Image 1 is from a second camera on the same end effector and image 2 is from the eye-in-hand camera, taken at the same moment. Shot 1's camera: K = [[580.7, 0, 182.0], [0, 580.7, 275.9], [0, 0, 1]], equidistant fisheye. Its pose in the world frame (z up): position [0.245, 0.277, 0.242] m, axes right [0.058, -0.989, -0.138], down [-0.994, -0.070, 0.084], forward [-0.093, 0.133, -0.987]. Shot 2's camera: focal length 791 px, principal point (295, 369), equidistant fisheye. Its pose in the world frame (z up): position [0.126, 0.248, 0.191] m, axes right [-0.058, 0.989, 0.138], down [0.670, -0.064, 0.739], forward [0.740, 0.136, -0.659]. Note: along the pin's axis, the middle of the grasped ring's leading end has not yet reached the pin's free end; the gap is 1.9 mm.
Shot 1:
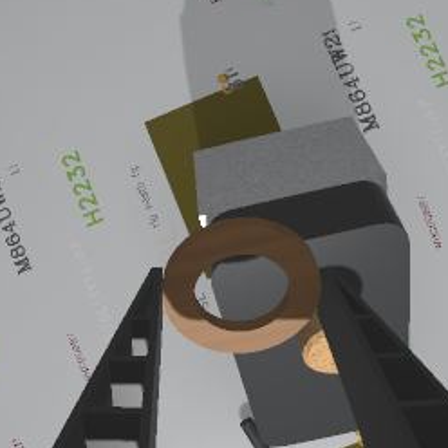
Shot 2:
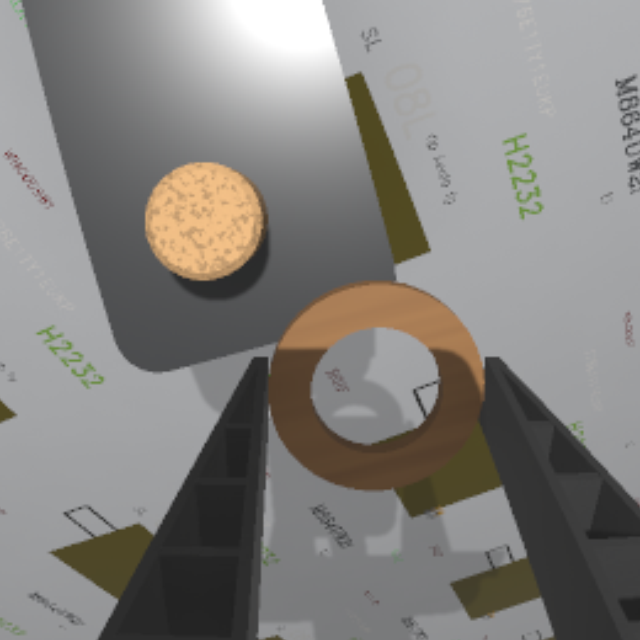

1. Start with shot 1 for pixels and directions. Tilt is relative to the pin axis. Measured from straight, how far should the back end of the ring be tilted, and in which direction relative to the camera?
5°, away from the camera

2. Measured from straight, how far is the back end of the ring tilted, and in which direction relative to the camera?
5°, toward the camera

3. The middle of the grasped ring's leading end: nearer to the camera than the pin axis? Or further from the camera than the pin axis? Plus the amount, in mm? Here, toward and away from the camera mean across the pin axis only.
nearer, 36.4 mm
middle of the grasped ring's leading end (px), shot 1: (241, 284)
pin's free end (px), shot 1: (339, 352)
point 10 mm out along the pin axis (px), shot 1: (346, 380)
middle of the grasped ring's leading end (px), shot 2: (375, 384)
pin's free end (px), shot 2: (201, 221)
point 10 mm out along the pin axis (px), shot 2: (192, 223)
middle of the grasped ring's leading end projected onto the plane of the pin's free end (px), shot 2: (374, 382)
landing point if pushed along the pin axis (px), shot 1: (240, 279)
